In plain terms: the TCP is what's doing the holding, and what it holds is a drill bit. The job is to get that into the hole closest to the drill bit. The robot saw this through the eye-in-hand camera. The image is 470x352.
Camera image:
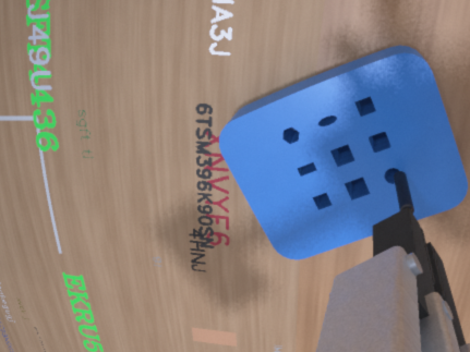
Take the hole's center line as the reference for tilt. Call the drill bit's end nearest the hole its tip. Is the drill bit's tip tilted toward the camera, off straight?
Yes.

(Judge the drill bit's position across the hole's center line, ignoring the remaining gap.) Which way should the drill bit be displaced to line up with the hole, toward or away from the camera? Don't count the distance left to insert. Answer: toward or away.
away

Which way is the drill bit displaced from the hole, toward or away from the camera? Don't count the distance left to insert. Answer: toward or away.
toward

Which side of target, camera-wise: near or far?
Near.

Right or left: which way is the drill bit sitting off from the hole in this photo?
right

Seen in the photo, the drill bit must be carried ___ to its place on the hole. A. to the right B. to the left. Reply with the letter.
B

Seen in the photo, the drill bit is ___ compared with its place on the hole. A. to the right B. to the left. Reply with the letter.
A
